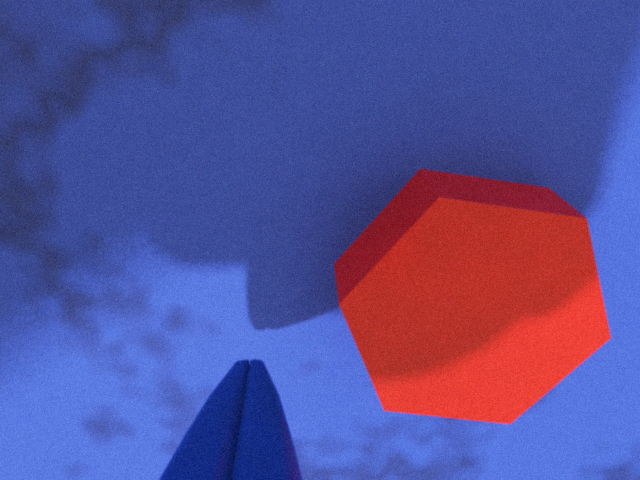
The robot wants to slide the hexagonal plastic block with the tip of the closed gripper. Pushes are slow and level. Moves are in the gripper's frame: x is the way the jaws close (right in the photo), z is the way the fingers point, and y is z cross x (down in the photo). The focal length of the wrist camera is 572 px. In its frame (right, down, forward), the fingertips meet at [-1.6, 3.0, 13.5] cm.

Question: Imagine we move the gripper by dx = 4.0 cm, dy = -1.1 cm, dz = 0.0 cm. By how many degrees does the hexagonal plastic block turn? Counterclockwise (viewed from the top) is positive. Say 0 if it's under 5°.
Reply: 0

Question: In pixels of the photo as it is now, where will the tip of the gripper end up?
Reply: [420, 319]

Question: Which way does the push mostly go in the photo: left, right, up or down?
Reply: right

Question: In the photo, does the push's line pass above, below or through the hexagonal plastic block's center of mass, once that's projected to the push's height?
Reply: Through it

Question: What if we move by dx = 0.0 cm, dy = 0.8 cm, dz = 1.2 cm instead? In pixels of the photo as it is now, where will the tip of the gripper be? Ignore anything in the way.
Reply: [256, 366]

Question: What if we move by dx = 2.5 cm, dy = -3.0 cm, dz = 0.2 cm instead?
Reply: [356, 244]

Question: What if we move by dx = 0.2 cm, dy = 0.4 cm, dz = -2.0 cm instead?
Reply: [251, 443]
